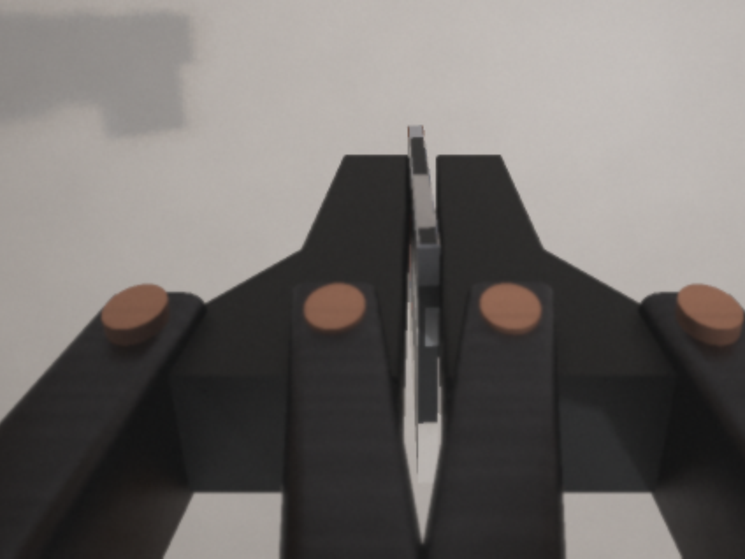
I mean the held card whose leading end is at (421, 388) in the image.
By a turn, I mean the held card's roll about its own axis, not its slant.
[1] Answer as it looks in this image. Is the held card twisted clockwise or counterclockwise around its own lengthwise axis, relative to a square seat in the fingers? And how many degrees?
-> counterclockwise, 4 degrees
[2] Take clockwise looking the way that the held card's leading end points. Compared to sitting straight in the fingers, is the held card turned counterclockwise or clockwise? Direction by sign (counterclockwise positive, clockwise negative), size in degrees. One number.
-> 4
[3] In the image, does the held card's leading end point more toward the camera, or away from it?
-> away
